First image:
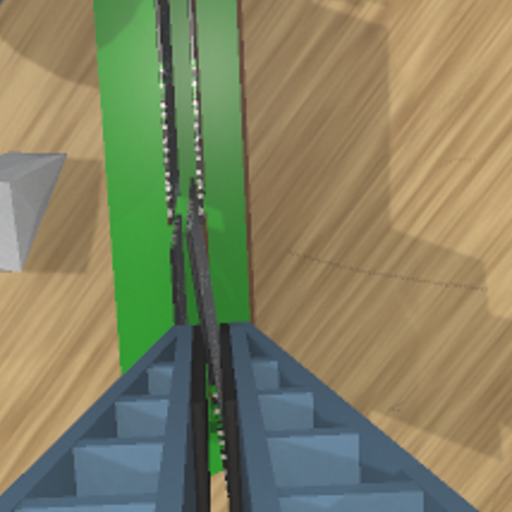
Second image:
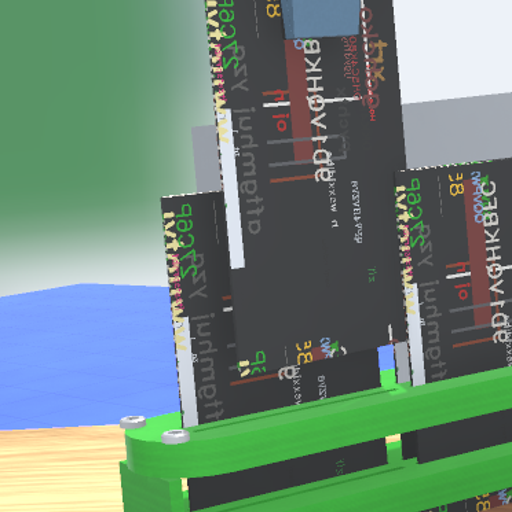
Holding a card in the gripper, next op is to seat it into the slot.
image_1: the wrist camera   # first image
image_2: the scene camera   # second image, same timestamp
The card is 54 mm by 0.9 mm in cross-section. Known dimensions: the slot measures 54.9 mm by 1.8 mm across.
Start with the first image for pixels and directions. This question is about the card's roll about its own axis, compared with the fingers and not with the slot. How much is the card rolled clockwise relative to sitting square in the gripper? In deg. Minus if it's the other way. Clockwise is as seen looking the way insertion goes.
-6
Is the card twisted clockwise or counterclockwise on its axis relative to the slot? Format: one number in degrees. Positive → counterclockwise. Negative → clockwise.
6
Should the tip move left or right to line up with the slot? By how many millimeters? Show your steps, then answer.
Tip at x=210, y=293, slot at x=208, y=325
Gap along the axis ≈ 10.7 mm
Pushed straight in, it lands at x=210, y=284
Its miss has a component of 1.4 px right
Scale that way ≈ 4.15 px/mm
Offset = 1.4 / 4.15 = 0.3 mm
Final answer: 0.3 mm left
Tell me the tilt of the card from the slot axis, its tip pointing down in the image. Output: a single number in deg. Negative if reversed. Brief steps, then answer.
Tip at x=210, y=293
50 mm back along its center line: x=213, y=347
If it were straight, that would be at x=213, y=347
The difference has a component of 0.4 px up in the image
At about 5.18 px/mm, that's 0.4 / 5.18 = 0.1 mm
Its back end leans asin(0.1 / 50) = 0° that way
Final answer: 0
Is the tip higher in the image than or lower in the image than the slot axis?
Higher
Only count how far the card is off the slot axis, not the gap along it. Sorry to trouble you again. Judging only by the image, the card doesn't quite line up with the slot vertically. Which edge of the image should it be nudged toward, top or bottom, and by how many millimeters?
Bottom, 10.1 mm
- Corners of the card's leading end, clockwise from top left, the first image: x=191, y=183, x=195, y=182, x=229, y=398, x=225, y=398
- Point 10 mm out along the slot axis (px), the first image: x=208, y=335
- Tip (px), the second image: x=334, y=356
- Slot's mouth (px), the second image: x=299, y=409
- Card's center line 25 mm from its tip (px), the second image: x=324, y=249
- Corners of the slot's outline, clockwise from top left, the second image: x=193, y=430, x=392, y=389, x=397, y=389, x=197, y=431
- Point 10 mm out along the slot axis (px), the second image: x=295, y=366
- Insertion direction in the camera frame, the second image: [0.09, 0.99, 0.05]
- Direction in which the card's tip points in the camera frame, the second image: [0.09, 0.99, 0.05]
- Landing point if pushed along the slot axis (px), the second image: x=338, y=402
